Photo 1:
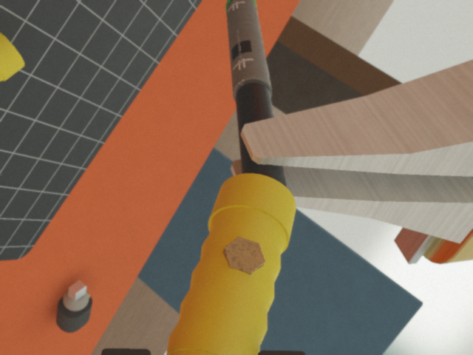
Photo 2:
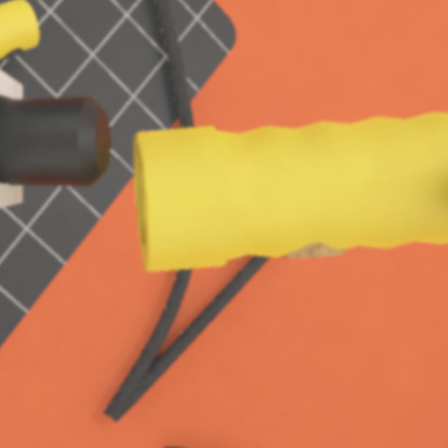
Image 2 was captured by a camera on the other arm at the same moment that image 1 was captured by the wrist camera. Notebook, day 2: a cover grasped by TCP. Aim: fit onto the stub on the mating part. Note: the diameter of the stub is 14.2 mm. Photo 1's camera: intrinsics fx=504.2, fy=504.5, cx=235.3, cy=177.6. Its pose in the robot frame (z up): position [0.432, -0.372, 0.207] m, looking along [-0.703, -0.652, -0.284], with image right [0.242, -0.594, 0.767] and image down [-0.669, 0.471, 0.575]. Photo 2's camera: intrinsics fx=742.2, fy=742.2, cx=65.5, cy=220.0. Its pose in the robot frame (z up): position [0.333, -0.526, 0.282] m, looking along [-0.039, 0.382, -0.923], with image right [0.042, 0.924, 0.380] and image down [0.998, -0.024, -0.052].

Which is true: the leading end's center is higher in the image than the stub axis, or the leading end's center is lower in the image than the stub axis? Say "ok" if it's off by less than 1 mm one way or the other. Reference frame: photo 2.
lower

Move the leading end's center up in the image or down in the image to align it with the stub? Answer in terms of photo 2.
up

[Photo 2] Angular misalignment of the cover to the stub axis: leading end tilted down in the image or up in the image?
down

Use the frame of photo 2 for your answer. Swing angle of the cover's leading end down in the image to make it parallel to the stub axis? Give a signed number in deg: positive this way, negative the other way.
-5

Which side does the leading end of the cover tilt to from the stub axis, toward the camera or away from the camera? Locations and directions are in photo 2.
toward

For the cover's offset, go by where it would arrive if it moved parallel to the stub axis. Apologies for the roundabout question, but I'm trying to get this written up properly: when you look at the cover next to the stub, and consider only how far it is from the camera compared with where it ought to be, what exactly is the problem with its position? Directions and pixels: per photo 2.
It's too far from the camera

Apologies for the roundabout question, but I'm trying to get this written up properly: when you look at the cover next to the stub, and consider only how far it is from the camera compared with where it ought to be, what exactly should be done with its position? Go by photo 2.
Move it closer to the camera
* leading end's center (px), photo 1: (257, 201)
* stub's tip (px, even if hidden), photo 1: (268, 213)
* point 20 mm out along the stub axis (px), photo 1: (274, 264)
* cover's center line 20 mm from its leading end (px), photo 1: (241, 255)
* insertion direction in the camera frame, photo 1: [-0.05, -0.68, 0.73]
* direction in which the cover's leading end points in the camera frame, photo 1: [0.24, -0.69, 0.68]
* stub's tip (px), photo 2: (103, 141)
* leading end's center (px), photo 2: (140, 202)
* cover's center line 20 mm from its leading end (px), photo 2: (262, 192)
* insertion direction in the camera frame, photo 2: [-0.95, -0.02, 0.30]
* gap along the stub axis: 4.8 mm
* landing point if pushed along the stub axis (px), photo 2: (111, 202)
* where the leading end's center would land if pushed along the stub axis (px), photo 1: (256, 189)
